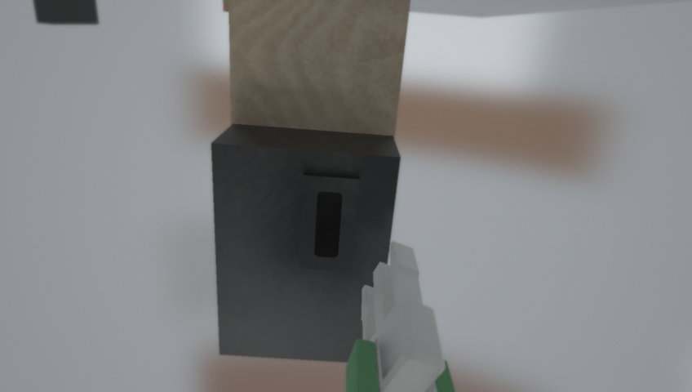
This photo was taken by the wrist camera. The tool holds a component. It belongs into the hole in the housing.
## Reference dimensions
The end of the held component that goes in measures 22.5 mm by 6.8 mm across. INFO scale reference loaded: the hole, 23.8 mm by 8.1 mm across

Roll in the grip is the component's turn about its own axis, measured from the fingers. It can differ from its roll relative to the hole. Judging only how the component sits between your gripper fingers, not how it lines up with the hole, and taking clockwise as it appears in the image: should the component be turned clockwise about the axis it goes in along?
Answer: No

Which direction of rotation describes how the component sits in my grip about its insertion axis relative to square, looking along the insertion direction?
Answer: Clockwise

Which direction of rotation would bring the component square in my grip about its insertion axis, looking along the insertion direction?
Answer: Counterclockwise

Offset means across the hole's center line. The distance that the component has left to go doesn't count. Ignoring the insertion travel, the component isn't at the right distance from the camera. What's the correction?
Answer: Bring it closer to the camera.

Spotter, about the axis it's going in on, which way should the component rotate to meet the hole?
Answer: Counterclockwise

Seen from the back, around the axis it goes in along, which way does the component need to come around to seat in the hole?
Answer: Counterclockwise

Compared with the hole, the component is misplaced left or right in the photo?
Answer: Right

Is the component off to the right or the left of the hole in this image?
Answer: The right

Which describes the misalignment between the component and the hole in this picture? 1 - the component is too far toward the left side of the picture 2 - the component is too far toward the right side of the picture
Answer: 2

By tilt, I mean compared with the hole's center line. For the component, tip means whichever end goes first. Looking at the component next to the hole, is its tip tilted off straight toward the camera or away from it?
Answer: Its tip is tilted off toward the camera.

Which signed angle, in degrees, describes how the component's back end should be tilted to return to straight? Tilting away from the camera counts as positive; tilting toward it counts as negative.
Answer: -9°
